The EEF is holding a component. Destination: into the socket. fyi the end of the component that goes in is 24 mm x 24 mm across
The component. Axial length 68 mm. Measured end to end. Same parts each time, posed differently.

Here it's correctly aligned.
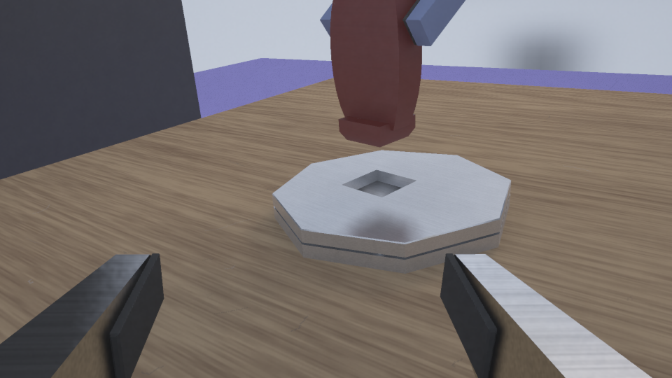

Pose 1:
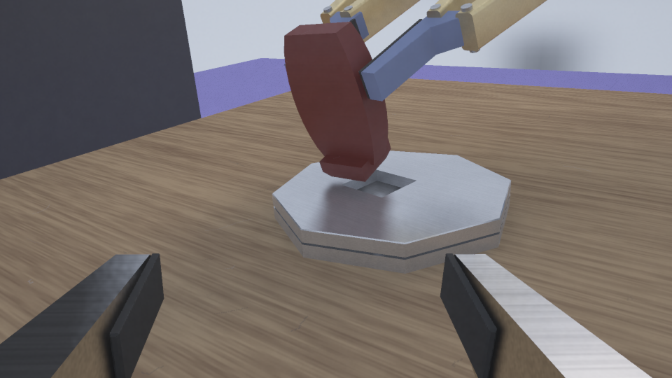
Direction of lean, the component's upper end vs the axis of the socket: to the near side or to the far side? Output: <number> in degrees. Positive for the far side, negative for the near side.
-13
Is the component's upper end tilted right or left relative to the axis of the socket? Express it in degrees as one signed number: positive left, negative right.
+12
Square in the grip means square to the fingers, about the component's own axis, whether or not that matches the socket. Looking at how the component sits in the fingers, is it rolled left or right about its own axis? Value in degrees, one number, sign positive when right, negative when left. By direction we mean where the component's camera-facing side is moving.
+9
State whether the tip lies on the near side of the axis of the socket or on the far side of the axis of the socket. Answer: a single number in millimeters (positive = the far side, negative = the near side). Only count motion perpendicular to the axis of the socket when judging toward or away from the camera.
+8.2
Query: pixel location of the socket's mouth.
(379, 182)

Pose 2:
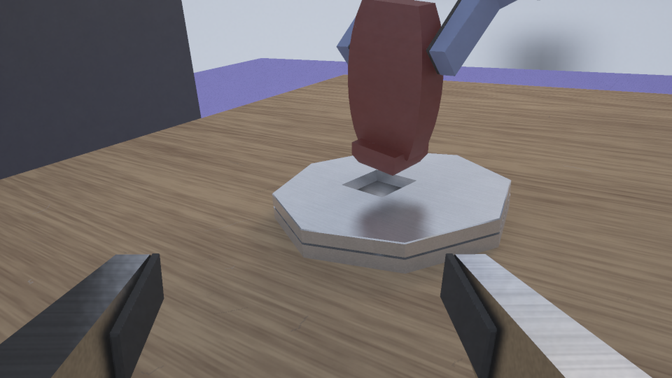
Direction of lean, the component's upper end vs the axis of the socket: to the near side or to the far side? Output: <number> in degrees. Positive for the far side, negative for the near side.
-6
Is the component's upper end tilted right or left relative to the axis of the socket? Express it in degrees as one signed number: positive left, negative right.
-4
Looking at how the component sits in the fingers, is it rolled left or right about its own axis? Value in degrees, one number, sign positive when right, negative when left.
0
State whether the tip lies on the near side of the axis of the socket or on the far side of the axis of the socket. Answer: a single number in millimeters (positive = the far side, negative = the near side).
-3.7
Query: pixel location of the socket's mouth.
(379, 182)

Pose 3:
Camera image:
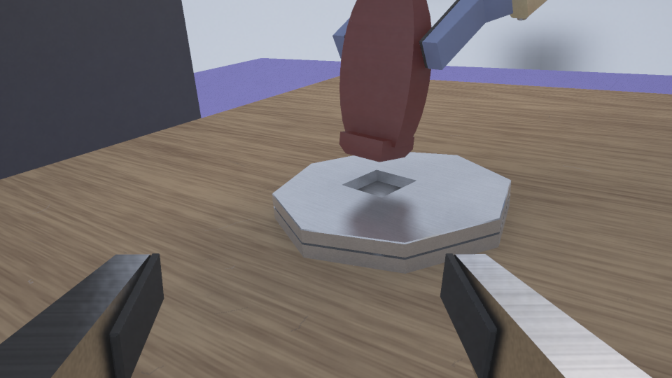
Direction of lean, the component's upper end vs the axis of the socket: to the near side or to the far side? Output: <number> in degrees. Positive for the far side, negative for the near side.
+7
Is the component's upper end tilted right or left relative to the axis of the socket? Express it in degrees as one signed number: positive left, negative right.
-8
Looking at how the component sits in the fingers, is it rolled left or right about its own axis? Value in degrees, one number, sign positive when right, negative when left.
-1
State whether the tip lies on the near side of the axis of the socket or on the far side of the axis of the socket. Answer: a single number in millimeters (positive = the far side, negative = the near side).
+1.5
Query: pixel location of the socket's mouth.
(379, 182)

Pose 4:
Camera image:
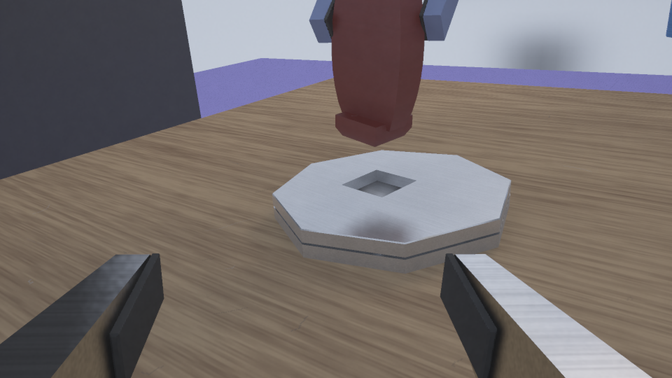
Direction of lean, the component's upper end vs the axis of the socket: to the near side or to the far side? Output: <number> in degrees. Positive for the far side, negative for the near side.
-4
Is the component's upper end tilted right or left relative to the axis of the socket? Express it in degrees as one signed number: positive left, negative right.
-4
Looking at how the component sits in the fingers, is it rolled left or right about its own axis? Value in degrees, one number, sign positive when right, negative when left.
-22
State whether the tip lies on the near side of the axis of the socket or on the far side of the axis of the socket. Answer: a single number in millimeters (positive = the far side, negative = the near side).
-0.3
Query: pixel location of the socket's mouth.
(379, 182)

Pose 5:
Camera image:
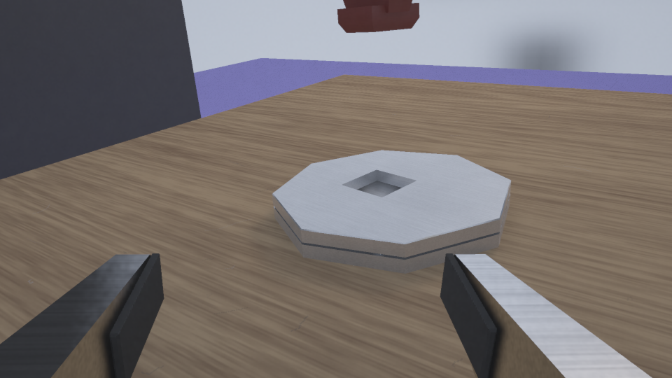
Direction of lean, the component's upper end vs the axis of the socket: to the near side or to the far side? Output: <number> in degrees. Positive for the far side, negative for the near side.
+4
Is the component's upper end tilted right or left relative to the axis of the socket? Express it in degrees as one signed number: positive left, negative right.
+1
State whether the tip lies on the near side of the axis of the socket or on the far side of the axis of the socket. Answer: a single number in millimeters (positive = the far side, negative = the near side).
+2.2
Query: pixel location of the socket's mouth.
(379, 182)

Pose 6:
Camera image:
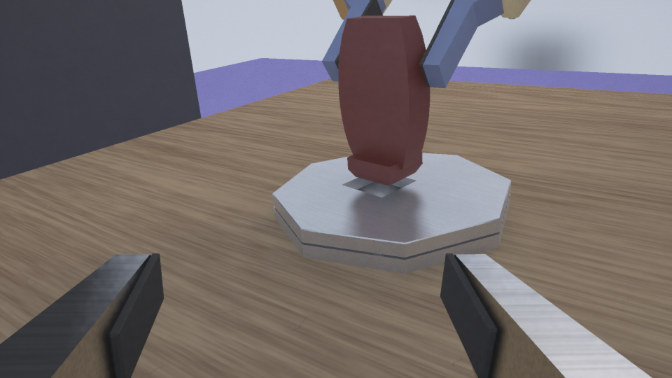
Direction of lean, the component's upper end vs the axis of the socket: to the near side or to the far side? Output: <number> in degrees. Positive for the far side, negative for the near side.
0
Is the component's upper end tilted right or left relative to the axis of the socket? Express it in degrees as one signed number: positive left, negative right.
0
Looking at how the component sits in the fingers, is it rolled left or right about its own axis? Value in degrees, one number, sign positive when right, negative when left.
-9
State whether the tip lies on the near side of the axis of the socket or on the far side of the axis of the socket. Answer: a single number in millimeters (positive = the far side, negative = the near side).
-2.1
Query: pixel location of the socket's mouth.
(379, 182)

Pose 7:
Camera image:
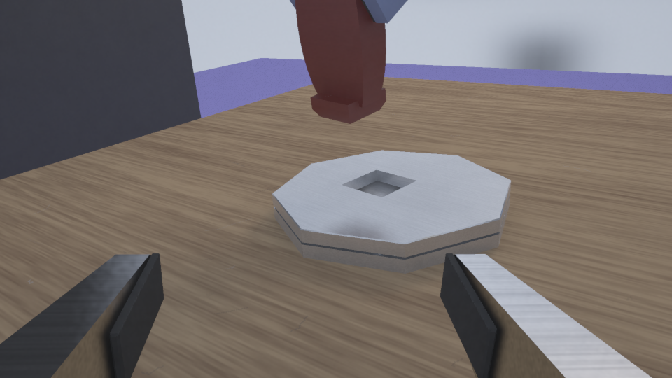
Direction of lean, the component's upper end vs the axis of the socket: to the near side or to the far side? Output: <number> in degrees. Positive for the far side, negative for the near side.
-6
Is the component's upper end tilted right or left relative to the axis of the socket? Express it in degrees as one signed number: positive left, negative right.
+3
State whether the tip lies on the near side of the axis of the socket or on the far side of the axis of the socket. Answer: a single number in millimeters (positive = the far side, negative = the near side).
+9.3
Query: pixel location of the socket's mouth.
(379, 182)
